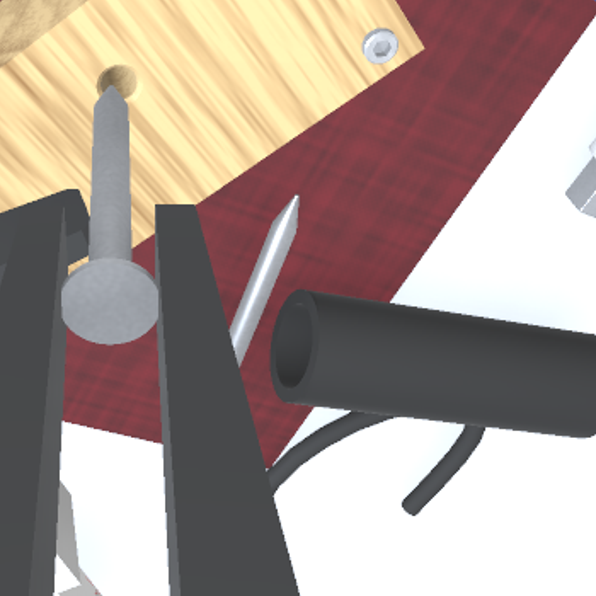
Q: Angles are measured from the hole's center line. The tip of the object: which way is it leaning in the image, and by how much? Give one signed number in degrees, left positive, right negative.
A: -6°
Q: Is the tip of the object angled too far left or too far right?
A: Too far right
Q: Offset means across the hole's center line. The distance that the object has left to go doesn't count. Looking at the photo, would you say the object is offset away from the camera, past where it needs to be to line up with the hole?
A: No
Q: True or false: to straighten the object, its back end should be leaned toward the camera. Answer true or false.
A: false
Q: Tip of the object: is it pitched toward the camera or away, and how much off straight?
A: Away, 3°
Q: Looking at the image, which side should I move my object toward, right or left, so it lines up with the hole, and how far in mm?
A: Right, 1.3 mm
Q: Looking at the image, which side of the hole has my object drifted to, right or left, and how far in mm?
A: Left, 1.3 mm
